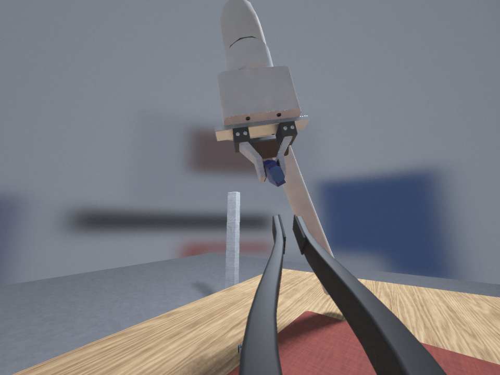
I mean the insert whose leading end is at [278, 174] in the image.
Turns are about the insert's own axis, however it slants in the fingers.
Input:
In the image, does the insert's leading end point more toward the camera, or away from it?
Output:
toward
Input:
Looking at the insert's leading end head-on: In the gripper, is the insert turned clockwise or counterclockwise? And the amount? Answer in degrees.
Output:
counterclockwise, 20 deg
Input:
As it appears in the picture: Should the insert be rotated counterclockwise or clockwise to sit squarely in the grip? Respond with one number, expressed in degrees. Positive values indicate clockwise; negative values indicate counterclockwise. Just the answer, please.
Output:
20
